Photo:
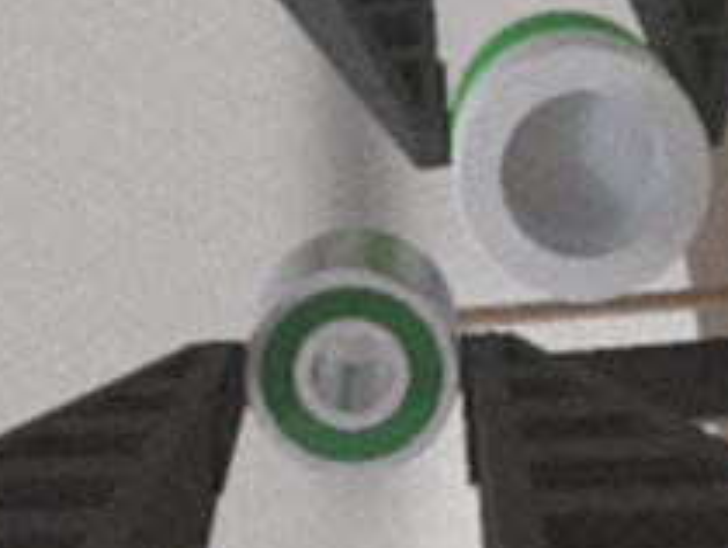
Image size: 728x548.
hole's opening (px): x=584, y=175
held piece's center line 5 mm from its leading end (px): x=354, y=350
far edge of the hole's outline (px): x=594, y=258
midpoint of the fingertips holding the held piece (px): x=353, y=368
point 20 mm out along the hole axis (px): x=606, y=233
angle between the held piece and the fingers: 5°
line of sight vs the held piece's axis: 28°
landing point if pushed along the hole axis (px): x=367, y=225

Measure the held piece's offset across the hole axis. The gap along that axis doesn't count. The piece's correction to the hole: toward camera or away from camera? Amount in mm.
Toward camera, 2.8 mm.

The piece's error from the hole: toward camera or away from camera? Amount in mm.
Away from camera, 2.8 mm.

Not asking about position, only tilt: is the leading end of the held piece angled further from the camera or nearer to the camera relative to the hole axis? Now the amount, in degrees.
nearer, 3°

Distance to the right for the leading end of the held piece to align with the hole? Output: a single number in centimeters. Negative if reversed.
2.88

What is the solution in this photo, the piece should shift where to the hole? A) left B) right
B
